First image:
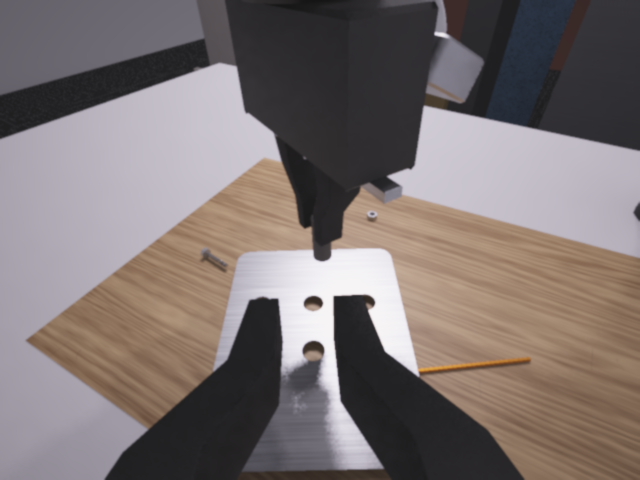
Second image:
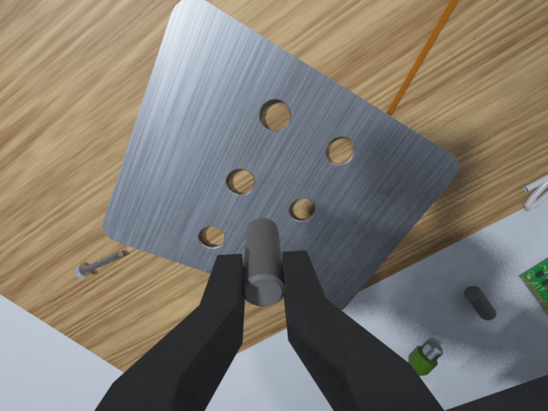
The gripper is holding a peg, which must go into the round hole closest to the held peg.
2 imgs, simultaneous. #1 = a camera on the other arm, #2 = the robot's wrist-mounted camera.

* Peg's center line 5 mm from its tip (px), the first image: (322, 251)
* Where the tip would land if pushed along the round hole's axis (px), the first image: (323, 309)
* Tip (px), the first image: (322, 256)
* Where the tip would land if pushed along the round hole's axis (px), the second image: (256, 175)
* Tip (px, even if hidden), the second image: (262, 230)
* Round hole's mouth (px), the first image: (313, 303)
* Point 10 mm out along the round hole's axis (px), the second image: (240, 189)
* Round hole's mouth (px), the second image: (240, 182)
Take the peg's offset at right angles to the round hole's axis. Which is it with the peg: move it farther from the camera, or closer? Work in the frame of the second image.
Move it farther from the camera, 4 mm.
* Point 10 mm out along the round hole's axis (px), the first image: (312, 295)
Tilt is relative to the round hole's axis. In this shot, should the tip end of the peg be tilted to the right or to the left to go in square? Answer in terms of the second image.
It should be tilted to the left.
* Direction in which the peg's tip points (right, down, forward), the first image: [0.04, 0.77, 0.64]
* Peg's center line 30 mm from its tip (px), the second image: (263, 281)
